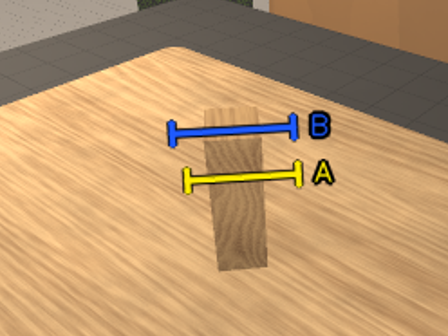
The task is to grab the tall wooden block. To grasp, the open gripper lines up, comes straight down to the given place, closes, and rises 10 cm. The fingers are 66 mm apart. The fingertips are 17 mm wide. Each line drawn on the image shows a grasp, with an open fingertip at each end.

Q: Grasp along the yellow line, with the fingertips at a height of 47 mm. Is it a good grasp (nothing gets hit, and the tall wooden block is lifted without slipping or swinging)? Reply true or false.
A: true
